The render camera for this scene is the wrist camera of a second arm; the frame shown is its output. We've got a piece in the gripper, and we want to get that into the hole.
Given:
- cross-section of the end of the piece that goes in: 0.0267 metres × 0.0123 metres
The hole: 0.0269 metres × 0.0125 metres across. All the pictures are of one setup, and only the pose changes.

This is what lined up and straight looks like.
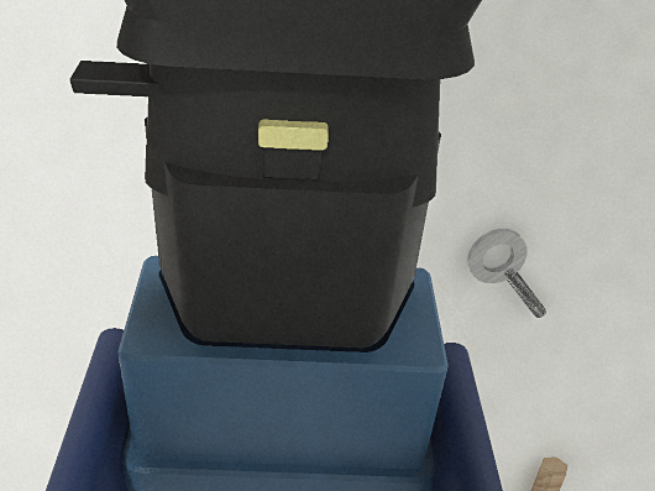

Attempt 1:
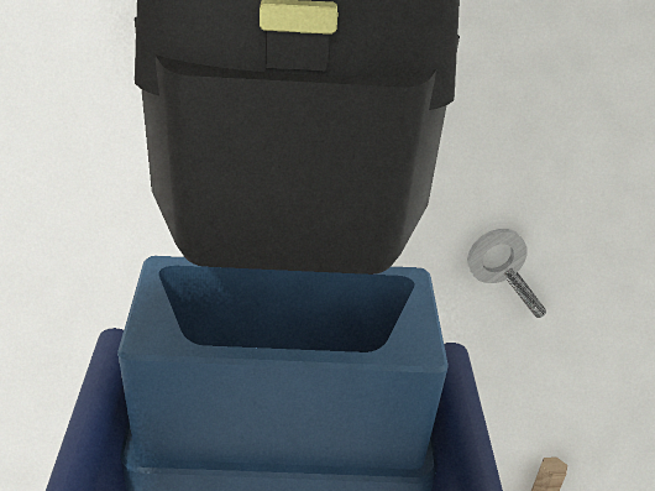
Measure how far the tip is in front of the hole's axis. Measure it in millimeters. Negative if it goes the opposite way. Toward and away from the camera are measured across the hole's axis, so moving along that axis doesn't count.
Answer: 0
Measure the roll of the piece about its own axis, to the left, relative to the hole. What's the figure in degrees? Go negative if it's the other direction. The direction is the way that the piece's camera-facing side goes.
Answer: 0
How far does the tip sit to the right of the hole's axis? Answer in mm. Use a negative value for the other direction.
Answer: 0
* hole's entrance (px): [286, 307]
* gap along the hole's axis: 9 mm

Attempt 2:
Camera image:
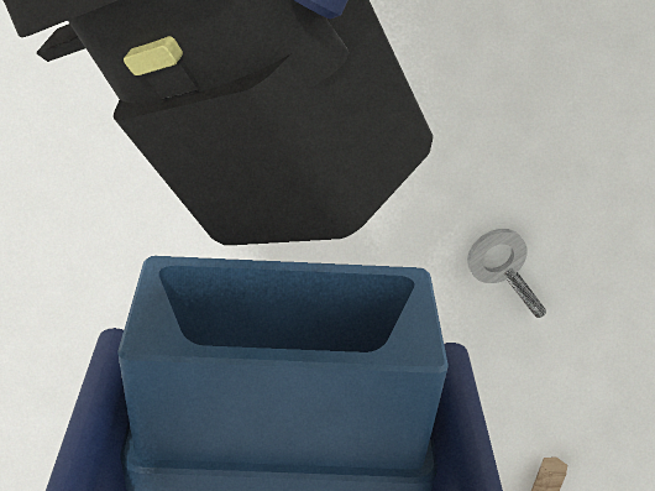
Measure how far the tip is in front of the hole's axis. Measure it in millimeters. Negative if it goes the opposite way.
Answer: -8
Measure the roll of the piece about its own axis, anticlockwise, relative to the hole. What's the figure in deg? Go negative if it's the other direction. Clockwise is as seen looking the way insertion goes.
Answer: -28
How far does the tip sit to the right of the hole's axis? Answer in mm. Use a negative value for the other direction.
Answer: 1
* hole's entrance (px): [286, 307]
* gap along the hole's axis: 8 mm

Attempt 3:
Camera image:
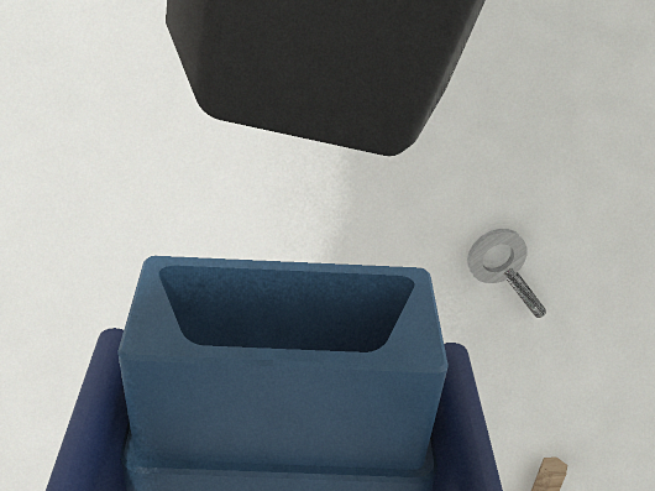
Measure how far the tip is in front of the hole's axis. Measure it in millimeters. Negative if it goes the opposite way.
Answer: -7
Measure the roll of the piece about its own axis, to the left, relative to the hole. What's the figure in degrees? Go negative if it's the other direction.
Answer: 0
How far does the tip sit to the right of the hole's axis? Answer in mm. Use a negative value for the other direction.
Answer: 1
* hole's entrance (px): [286, 307]
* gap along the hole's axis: 19 mm

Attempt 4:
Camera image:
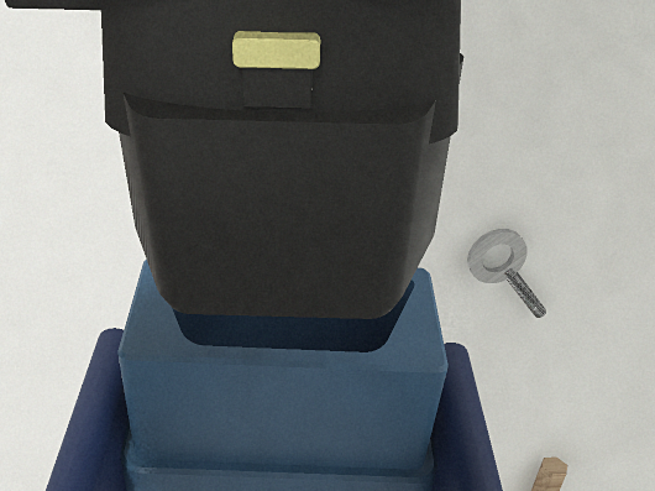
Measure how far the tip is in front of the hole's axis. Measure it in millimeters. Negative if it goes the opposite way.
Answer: 7
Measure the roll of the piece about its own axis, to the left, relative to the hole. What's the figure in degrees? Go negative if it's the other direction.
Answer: 1
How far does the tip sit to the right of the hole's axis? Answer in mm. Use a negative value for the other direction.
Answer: 0
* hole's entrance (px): [286, 307]
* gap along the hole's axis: 9 mm

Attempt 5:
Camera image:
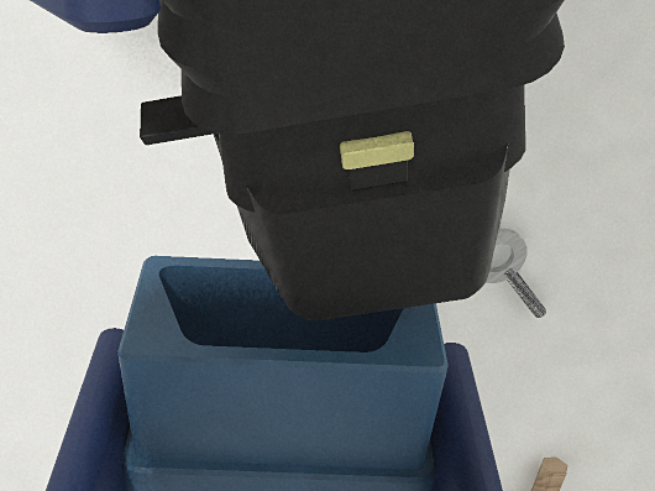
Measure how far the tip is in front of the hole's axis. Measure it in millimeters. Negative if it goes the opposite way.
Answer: -4
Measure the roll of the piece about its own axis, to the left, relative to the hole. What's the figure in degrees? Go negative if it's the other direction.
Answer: -4
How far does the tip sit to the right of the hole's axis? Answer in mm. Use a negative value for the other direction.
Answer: 9
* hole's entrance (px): [286, 307]
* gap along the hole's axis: 3 mm
